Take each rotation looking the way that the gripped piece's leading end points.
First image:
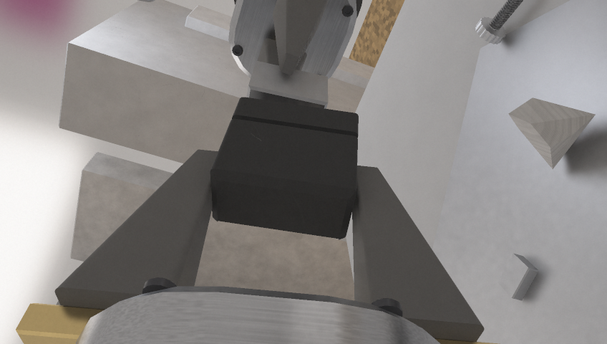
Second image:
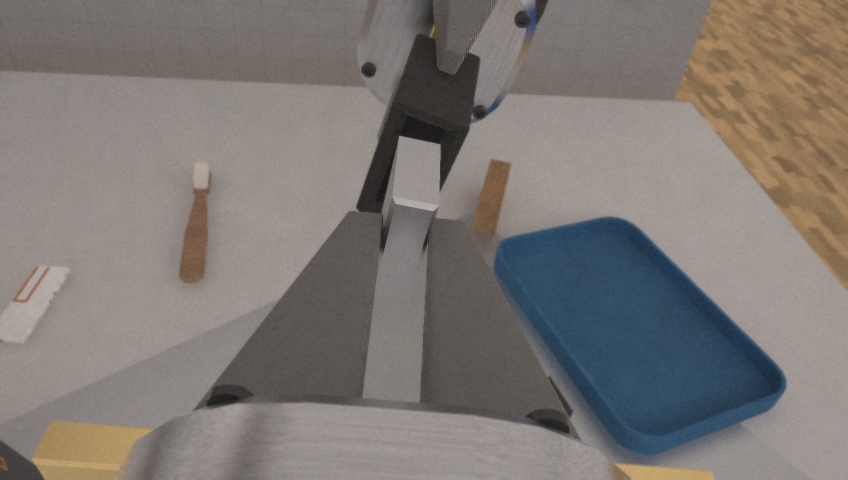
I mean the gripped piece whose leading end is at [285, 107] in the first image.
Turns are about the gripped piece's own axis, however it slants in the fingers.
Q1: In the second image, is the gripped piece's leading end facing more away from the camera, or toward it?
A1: Away
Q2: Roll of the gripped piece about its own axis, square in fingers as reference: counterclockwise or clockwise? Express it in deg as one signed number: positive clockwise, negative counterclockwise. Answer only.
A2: +8
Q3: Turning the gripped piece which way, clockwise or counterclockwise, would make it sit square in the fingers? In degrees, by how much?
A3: Counterclockwise, 8°
